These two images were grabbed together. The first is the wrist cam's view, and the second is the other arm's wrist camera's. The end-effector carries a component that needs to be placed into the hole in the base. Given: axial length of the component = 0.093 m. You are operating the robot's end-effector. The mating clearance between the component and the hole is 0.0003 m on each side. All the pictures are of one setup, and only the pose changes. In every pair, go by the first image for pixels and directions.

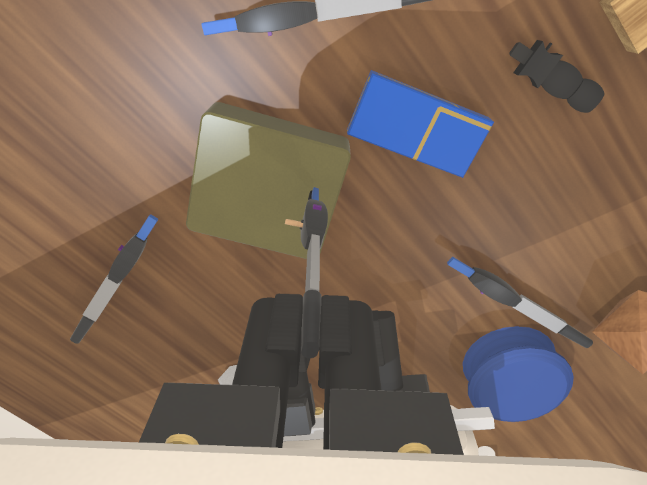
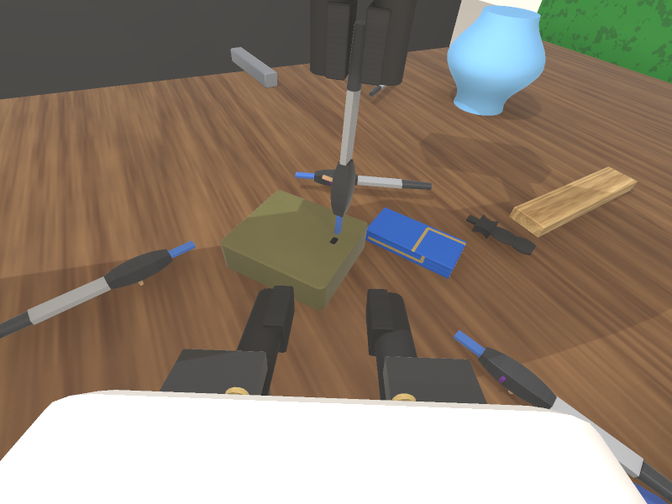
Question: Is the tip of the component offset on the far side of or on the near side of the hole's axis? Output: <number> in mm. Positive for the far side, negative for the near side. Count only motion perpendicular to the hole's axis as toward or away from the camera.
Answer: -3.4

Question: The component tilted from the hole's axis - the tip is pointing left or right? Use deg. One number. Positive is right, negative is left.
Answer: -1

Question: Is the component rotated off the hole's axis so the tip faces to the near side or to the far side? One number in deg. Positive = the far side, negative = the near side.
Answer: -1
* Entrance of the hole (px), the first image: (312, 196)
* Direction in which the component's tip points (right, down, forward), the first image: [0.00, -0.51, 0.86]

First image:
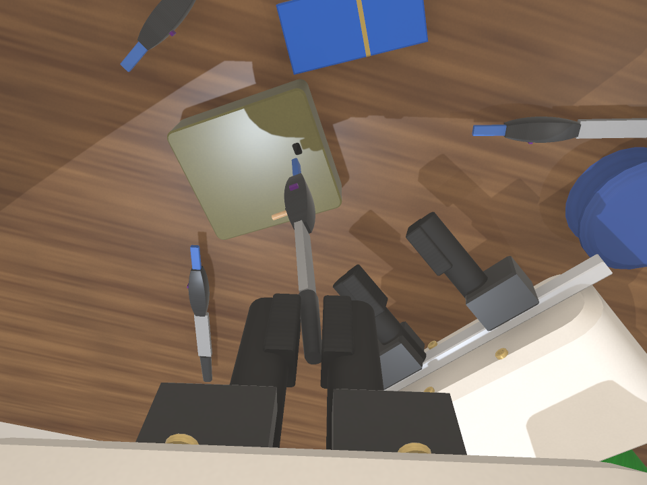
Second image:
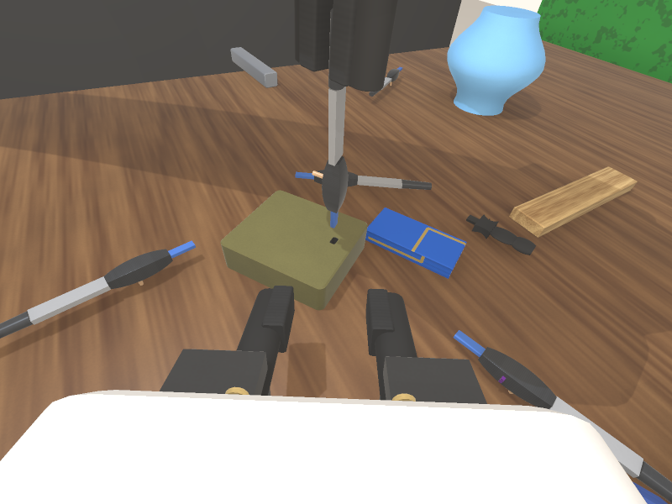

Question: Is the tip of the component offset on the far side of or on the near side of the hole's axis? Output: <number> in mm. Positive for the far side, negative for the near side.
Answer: 1.2

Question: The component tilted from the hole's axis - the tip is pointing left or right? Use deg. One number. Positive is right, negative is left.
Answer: -9

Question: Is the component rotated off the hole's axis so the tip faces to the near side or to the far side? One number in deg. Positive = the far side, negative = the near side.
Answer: -8
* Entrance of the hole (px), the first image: (297, 148)
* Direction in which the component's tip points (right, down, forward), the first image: [-0.09, -0.65, 0.76]

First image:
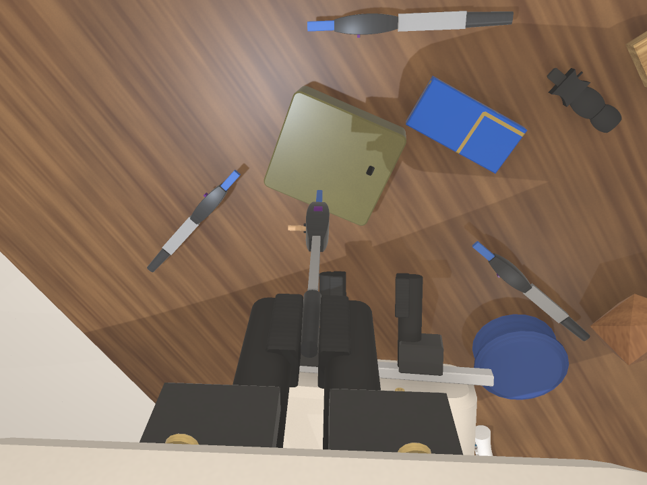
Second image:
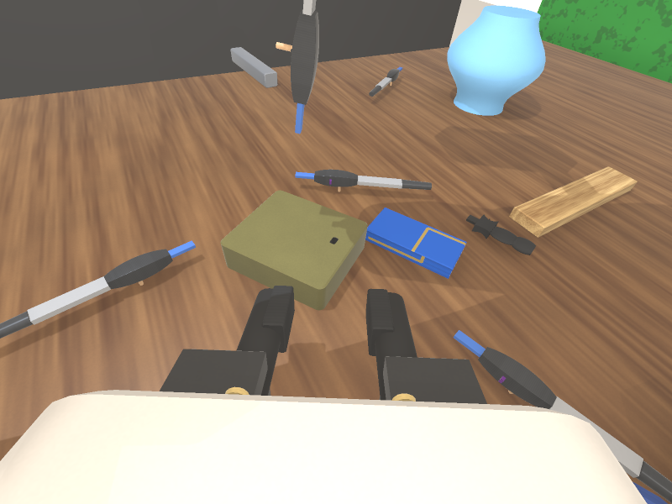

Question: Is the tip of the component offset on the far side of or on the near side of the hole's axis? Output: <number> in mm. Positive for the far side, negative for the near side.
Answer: -2.6

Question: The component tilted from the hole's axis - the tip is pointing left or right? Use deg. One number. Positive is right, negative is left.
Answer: -7

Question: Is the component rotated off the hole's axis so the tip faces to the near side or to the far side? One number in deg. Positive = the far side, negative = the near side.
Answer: -1
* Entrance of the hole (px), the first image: (370, 170)
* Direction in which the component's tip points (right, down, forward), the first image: [0.03, -0.50, 0.87]

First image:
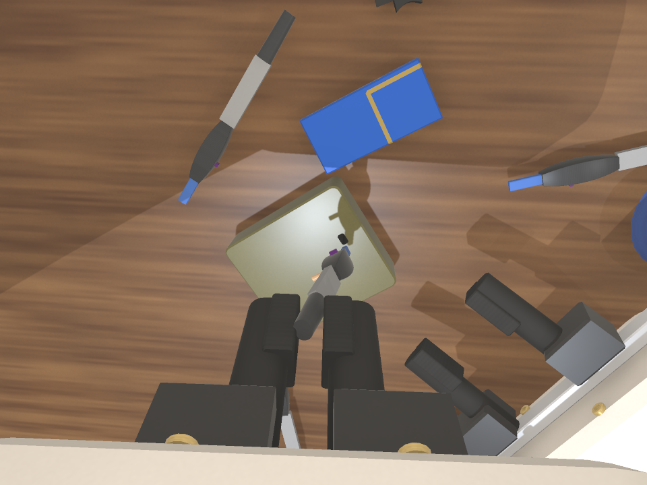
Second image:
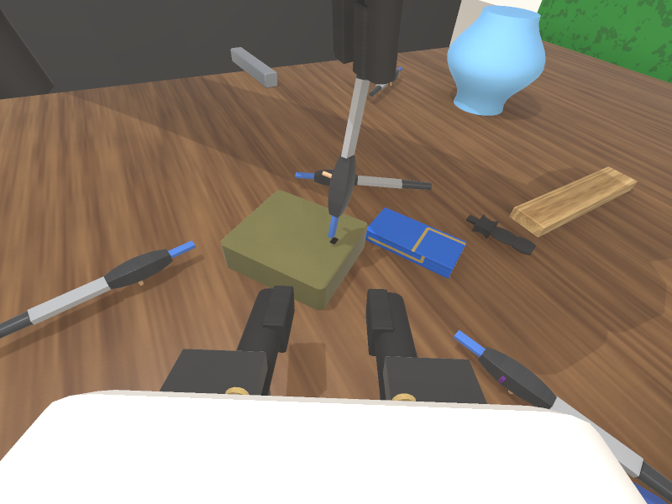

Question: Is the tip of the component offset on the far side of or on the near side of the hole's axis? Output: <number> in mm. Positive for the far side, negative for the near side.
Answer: 2.8

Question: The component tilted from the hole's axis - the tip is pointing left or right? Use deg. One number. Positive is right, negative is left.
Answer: 5

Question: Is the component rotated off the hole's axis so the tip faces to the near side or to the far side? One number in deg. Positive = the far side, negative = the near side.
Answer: 10
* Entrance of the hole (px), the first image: (343, 239)
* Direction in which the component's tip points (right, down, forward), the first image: [0.17, -0.19, 0.97]

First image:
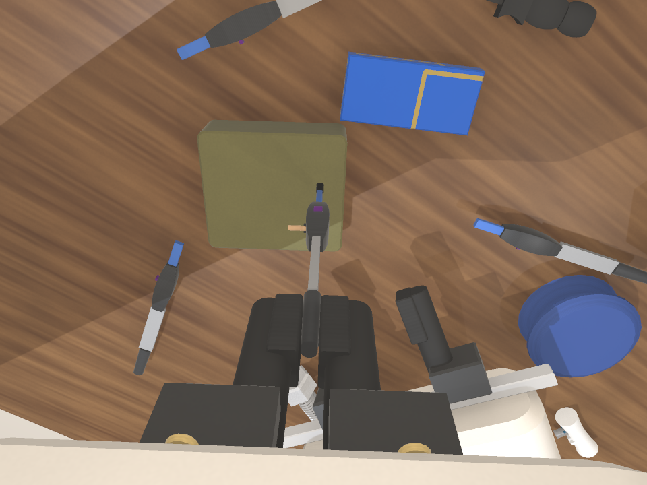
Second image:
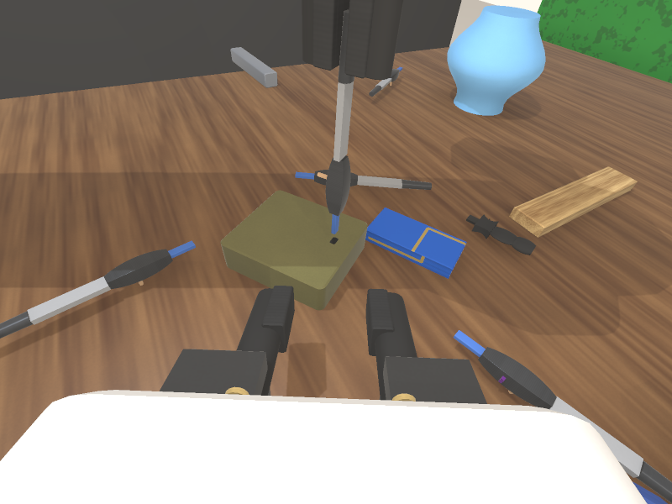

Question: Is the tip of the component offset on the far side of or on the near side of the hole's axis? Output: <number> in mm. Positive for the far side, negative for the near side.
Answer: 0.0

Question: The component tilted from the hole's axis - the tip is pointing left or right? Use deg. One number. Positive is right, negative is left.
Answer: 0

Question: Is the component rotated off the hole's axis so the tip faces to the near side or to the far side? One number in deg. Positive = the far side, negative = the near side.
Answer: 0
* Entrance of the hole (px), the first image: (320, 188)
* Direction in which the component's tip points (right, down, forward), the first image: [0.03, -0.50, 0.87]
